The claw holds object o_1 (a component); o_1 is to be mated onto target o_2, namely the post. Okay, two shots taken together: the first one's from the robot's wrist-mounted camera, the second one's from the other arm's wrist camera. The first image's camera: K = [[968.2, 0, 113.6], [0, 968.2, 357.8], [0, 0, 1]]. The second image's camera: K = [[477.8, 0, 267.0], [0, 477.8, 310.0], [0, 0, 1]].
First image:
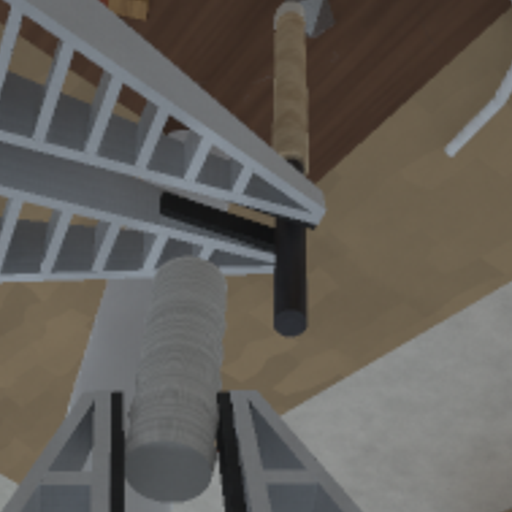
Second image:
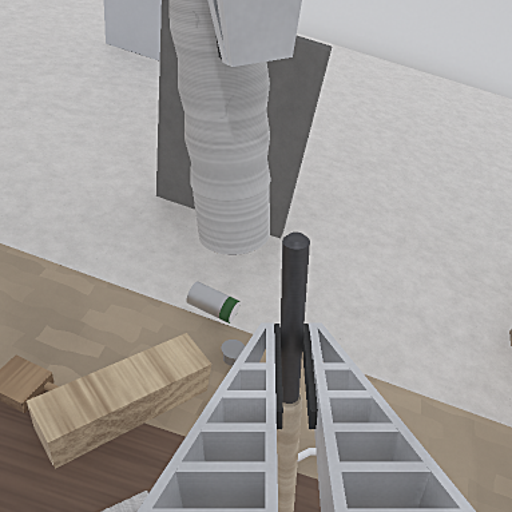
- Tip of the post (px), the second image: x=296, y=237
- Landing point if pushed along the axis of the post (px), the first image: x=197, y=231
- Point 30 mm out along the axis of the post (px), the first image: x=290, y=447
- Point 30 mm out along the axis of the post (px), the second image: x=303, y=93
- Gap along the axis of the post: 16 mm
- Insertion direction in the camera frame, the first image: [0.14, -0.64, 0.76]
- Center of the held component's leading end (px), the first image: x=189, y=286
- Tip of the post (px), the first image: x=290, y=327
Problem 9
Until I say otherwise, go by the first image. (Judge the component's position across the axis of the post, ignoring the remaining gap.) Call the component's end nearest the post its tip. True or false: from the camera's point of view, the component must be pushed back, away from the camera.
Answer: True
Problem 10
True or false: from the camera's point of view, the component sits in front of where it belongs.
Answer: True
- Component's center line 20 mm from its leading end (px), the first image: x=179, y=369
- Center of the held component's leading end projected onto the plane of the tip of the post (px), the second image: x=238, y=307
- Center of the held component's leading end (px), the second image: x=234, y=235
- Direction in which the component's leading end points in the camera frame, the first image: [0.13, -0.63, 0.77]
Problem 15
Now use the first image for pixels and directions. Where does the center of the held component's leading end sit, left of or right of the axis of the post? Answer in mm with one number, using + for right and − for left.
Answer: -17
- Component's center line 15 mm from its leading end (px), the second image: x=228, y=144
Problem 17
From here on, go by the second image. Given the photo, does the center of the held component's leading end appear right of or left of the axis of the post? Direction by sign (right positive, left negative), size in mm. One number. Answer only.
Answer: -11
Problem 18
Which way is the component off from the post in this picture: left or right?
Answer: left
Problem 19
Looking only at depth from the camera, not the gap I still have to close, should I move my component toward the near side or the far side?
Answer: Toward the far side.
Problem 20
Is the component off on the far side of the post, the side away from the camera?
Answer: No
